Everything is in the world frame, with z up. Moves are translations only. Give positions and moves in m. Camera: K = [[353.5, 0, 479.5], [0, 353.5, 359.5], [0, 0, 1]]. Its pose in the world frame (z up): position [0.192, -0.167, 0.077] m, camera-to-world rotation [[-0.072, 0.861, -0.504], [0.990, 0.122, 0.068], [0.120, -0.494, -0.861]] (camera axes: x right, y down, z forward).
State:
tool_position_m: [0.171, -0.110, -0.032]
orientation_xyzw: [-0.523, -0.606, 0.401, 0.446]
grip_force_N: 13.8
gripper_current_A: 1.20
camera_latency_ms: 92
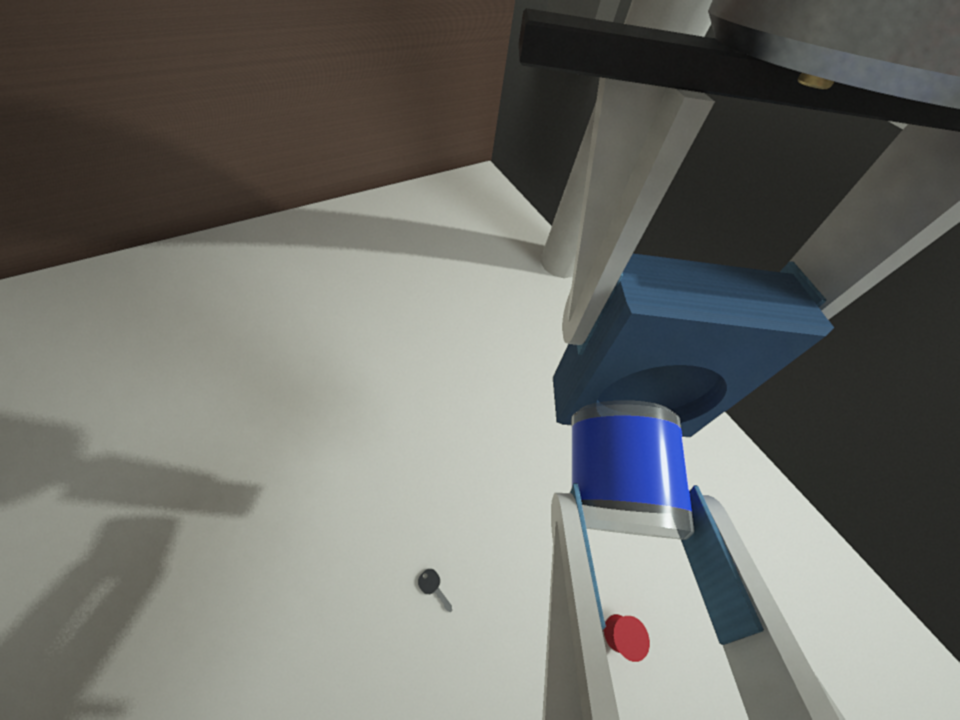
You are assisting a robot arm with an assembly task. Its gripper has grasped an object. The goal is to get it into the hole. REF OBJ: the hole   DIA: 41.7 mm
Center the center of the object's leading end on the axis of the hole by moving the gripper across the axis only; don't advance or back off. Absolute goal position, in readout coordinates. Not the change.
[0.171, -0.096, -0.031]

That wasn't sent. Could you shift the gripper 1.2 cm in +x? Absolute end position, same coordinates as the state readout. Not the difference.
[0.183, -0.110, -0.032]
